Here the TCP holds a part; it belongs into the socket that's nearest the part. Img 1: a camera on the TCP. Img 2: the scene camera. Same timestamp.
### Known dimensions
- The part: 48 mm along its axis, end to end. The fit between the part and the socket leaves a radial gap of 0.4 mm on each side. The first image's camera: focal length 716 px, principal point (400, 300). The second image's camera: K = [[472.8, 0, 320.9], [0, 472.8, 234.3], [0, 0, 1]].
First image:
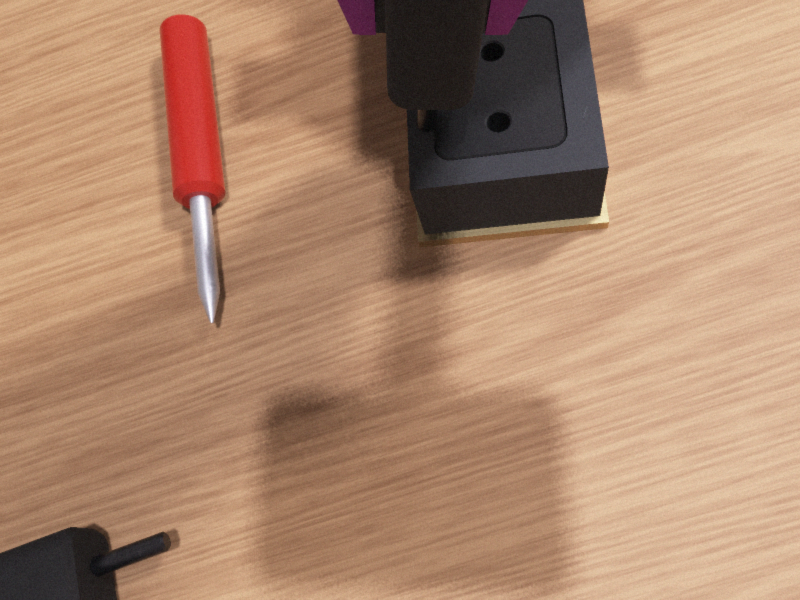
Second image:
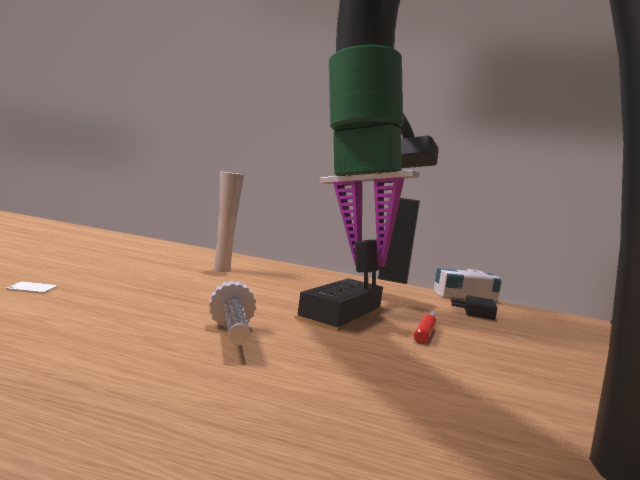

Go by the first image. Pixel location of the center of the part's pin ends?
(426, 89)

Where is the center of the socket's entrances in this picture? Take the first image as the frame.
(494, 85)

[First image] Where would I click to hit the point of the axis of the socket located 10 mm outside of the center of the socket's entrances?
(492, 55)

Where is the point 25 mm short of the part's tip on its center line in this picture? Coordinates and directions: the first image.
(430, 8)

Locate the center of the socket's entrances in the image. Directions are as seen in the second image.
(356, 285)

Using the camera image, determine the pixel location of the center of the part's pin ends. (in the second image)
(370, 287)

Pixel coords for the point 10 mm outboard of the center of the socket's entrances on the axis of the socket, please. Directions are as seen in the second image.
(358, 276)

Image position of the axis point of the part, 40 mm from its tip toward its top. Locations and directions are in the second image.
(369, 248)

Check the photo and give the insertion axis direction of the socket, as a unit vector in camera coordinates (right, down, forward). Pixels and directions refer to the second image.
[-0.13, 0.98, 0.12]

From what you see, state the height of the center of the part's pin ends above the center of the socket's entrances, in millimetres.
1.5 mm

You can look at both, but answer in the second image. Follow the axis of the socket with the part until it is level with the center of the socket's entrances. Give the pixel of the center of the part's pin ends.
(370, 288)

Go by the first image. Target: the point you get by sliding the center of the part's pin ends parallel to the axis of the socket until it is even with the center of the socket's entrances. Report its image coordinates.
(427, 93)

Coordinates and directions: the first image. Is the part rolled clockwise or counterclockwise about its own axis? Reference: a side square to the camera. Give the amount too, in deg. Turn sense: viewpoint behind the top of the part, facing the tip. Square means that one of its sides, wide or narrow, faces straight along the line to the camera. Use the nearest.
counterclockwise, 3°

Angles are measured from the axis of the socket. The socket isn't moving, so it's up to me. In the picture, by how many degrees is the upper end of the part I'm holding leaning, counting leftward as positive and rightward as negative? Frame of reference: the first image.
-10°

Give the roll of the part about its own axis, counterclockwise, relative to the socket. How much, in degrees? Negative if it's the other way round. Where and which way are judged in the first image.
-2

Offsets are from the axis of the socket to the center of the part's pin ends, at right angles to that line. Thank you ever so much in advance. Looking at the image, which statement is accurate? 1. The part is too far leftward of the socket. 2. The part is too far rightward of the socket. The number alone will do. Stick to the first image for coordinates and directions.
1

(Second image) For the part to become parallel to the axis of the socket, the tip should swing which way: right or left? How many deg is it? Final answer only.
left, 9°

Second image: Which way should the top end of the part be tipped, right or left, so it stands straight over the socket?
It should be tipped right.
